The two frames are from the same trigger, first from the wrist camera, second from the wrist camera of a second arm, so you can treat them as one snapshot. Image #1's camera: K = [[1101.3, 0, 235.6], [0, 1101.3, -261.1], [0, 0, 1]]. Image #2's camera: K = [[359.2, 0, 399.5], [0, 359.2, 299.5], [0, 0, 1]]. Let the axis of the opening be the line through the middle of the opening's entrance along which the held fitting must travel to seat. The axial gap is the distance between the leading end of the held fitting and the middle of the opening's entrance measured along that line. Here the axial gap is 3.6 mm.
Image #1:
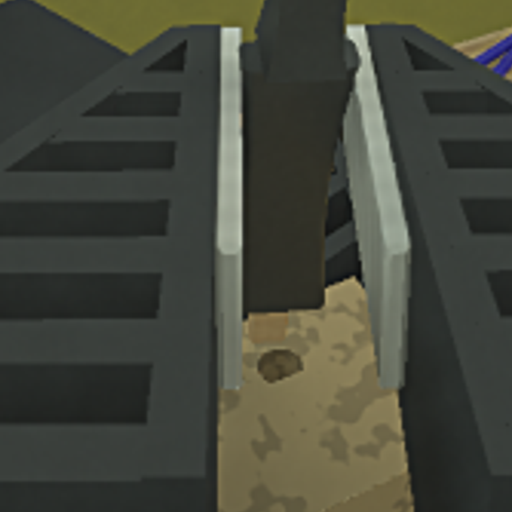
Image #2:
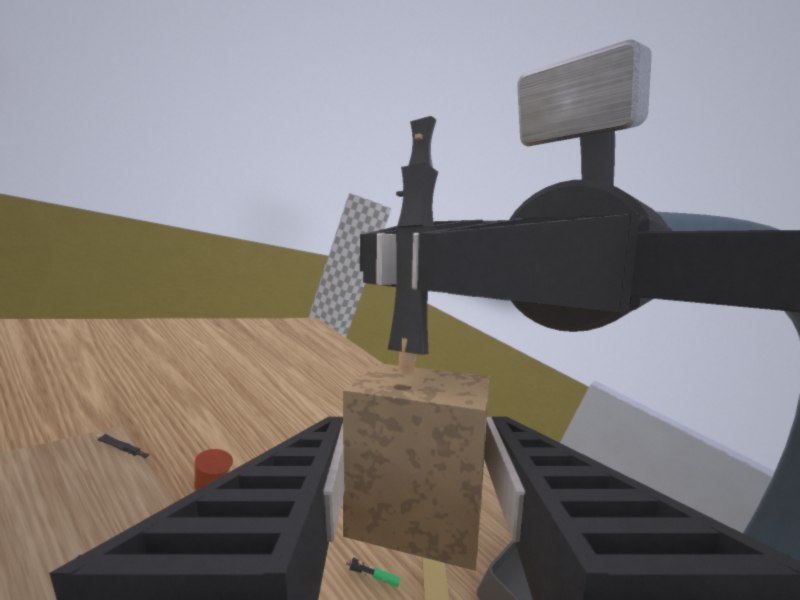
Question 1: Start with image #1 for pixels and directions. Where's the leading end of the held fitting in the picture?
[266, 332]

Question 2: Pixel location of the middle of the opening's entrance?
[280, 365]

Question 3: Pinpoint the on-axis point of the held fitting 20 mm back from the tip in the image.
[285, 173]

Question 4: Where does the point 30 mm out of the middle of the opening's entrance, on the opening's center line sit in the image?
[282, 87]

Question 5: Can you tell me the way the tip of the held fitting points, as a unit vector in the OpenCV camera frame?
[-0.07, 0.90, 0.42]

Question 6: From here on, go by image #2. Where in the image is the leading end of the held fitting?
[406, 373]

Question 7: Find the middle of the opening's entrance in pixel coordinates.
[402, 386]

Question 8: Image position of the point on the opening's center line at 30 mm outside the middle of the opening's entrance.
[405, 255]

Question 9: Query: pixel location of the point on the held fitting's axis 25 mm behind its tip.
[413, 263]

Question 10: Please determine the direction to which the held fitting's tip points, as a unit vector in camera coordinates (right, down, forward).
[-0.07, 1.00, -0.02]

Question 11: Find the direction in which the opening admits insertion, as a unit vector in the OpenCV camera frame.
[-0.02, 0.99, 0.15]

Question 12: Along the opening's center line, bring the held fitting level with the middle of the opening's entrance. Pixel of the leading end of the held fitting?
[405, 388]

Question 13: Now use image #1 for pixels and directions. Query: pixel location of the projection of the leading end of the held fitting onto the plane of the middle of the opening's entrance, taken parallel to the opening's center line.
[266, 362]

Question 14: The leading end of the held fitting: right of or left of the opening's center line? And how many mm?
1.3 mm left

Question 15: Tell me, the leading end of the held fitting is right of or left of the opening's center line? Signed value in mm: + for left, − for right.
1.3

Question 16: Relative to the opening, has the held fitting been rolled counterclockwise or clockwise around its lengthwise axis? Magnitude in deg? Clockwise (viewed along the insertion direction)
18° clockwise

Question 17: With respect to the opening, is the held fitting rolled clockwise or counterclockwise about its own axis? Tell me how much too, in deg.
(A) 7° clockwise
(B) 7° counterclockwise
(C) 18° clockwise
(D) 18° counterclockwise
C

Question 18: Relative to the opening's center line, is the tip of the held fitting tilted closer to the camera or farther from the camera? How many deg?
8° farther

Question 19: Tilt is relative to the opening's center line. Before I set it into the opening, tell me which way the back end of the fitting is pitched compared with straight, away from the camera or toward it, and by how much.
Toward the camera by 8°

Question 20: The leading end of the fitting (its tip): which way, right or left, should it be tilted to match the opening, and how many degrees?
Right, 5°

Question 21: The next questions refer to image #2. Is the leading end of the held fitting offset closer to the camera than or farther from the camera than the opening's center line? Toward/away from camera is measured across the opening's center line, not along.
Closer

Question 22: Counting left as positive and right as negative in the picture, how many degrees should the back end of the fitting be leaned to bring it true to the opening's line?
2°

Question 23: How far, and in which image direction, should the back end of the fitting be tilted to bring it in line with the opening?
2° to the left
